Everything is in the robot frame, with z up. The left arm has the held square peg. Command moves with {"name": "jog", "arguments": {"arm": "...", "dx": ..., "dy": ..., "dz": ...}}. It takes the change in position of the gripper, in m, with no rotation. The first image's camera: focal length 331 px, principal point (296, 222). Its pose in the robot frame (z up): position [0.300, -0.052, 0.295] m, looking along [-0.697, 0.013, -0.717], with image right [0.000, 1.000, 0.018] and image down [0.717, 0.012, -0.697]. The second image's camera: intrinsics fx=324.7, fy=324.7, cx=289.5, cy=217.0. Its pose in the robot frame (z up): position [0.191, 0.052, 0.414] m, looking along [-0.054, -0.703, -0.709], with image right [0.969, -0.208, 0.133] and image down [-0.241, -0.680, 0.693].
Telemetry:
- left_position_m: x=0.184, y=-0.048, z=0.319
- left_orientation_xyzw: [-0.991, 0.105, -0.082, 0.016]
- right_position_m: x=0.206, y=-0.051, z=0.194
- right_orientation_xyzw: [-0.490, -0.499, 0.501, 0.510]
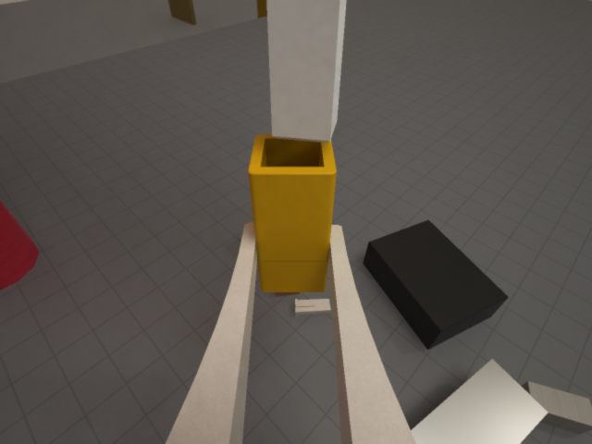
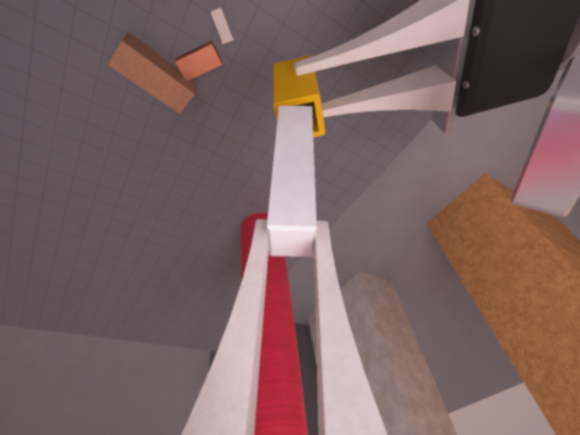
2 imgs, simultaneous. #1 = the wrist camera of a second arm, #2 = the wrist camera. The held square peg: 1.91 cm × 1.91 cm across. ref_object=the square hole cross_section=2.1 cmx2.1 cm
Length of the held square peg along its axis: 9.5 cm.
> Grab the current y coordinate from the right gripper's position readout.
-0.051
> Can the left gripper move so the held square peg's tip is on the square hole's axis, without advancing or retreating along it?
{"name": "jog", "arguments": {"arm": "left", "dx": 0.003, "dy": -0.005, "dz": 0.000}}
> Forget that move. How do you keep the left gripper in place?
{"name": "jog", "arguments": {"arm": "left", "dx": 0.000, "dy": 0.000, "dz": 0.000}}
